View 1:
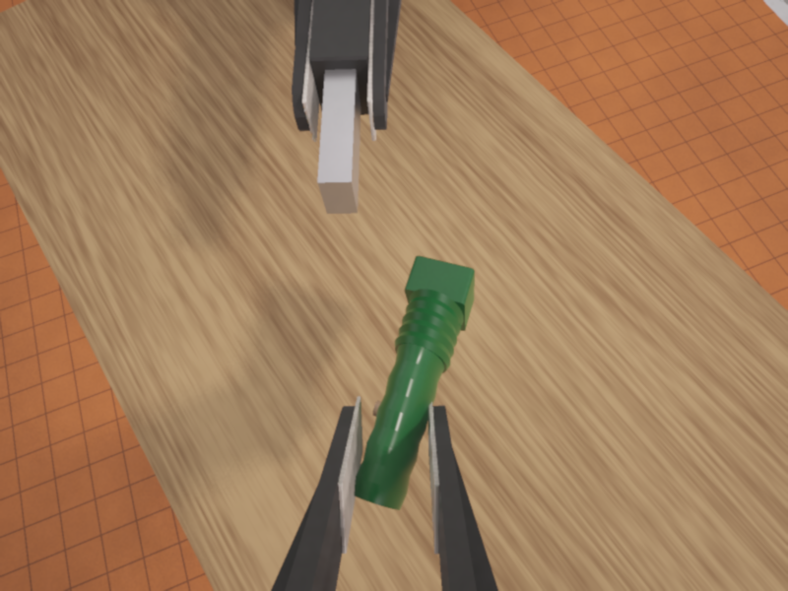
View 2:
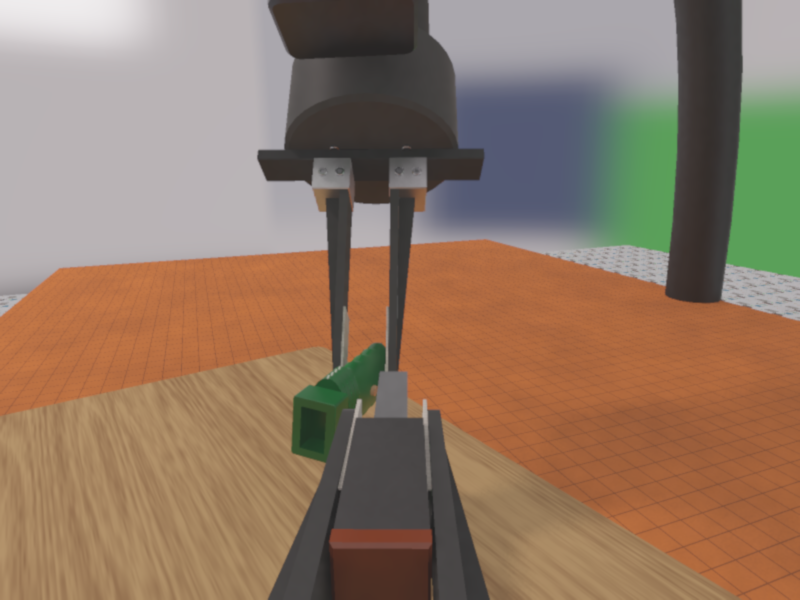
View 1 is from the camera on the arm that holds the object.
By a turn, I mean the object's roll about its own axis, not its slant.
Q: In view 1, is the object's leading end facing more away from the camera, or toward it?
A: away

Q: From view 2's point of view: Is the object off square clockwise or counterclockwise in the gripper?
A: clockwise
